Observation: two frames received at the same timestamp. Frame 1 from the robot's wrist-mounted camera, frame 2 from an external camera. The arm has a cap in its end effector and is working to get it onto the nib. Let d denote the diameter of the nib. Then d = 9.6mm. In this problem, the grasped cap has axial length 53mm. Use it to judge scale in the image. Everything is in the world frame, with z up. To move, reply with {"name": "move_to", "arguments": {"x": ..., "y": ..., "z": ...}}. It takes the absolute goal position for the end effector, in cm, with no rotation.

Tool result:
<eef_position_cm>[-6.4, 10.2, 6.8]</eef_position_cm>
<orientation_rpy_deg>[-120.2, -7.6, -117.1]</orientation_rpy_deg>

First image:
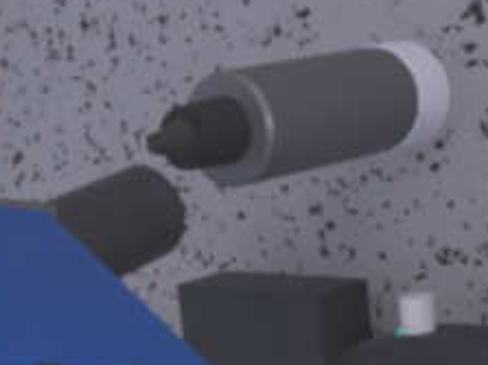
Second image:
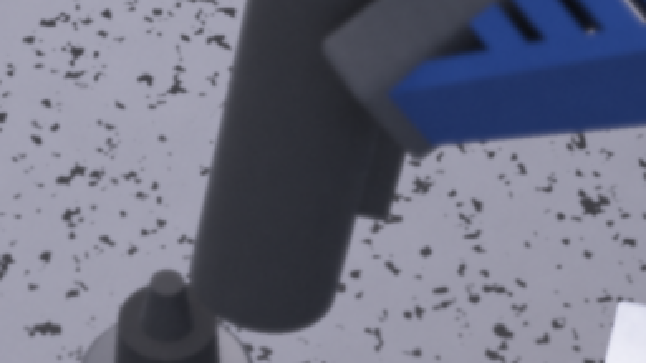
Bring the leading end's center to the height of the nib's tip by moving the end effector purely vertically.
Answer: {"name": "move_to", "arguments": {"x": -6.4, "y": 10.2, "z": 6.5}}
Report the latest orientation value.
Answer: [-120.2, -7.6, -117.1]
